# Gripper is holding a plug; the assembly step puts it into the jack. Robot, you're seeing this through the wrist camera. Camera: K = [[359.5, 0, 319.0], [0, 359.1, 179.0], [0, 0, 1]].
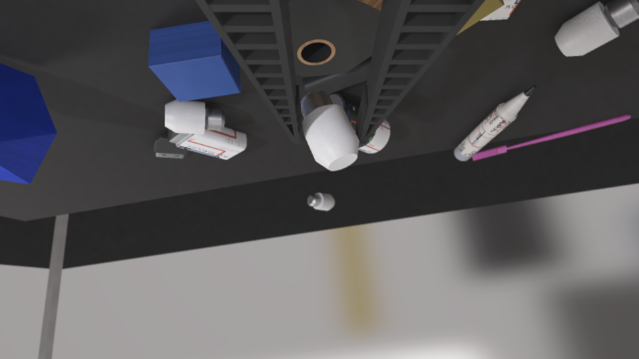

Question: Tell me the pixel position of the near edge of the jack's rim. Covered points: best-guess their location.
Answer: (315, 42)
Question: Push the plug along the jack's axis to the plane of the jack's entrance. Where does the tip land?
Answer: (306, 52)
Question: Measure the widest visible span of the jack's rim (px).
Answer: 31 px
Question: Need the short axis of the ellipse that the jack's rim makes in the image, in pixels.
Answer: 20 px
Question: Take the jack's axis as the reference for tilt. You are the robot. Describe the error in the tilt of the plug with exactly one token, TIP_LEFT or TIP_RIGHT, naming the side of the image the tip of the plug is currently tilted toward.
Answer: TIP_LEFT
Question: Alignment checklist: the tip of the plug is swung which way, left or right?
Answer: left
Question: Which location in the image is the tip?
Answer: (312, 97)
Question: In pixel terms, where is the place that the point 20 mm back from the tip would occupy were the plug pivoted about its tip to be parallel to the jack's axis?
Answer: (316, 132)
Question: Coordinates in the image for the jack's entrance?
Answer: (316, 52)
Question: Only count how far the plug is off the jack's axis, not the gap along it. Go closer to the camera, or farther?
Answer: Farther.
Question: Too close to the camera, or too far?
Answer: Too close.
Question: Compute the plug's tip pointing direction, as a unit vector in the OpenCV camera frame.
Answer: [-0.37, -0.86, 0.35]
